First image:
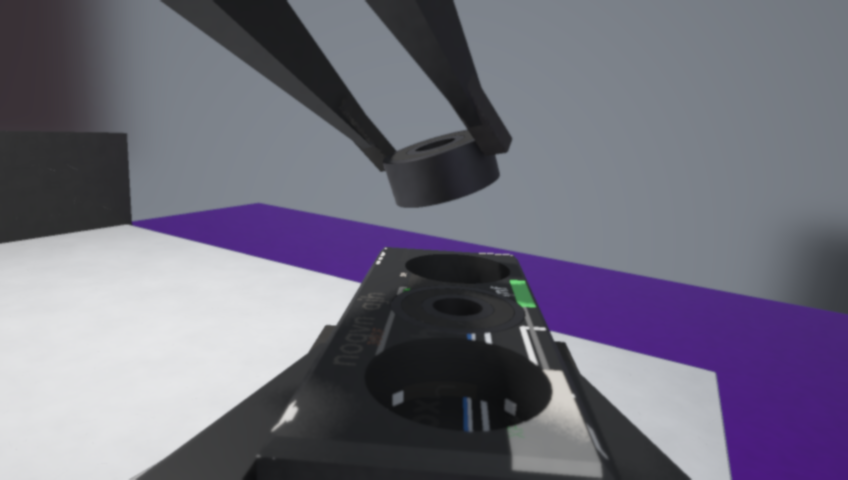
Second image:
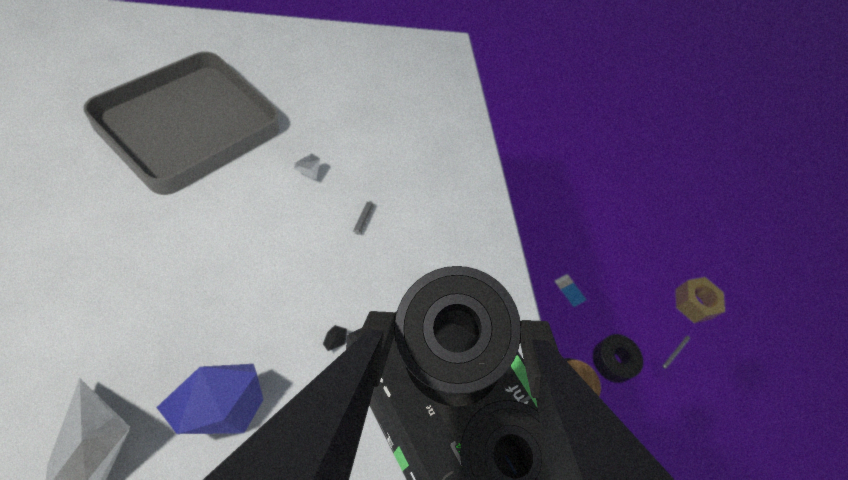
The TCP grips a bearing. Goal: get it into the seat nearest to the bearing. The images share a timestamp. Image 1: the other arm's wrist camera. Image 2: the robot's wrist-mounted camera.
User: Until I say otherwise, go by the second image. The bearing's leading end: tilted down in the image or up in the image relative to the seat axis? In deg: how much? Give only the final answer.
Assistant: up, 16°
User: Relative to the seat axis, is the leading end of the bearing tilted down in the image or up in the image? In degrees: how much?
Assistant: up, 16°
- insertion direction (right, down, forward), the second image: [-0.17, 0.50, 0.85]
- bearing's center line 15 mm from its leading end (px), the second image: [457, 328]
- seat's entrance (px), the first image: [457, 267]
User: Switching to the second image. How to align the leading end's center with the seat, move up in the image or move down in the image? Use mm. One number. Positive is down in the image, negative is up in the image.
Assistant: -1.9
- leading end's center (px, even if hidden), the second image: [456, 332]
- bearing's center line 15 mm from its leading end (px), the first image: [436, 149]
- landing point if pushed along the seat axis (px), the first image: [442, 265]
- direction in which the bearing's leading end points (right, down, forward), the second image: [0.05, 0.26, 0.96]
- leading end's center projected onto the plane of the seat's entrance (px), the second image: [440, 358]
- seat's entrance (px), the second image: [453, 354]
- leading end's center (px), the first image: [447, 187]
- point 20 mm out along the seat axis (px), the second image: [465, 338]
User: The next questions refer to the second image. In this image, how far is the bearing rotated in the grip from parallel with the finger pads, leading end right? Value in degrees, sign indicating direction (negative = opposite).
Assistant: 0
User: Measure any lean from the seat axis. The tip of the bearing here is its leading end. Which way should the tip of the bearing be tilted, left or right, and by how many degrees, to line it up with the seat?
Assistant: Left, 12 degrees
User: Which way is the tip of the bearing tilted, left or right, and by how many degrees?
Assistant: Right, 12 degrees
